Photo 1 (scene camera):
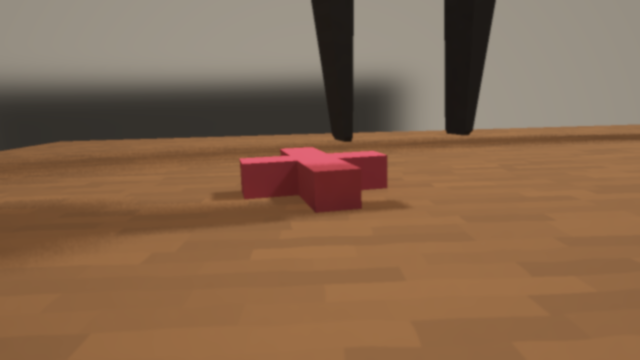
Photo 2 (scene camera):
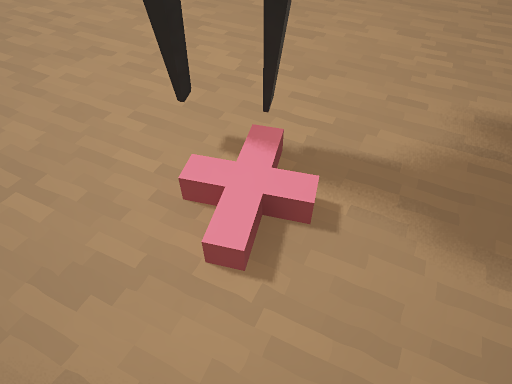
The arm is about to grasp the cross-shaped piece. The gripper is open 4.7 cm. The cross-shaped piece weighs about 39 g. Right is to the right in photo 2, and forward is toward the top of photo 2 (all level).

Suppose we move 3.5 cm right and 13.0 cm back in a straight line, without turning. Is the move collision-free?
Yes.
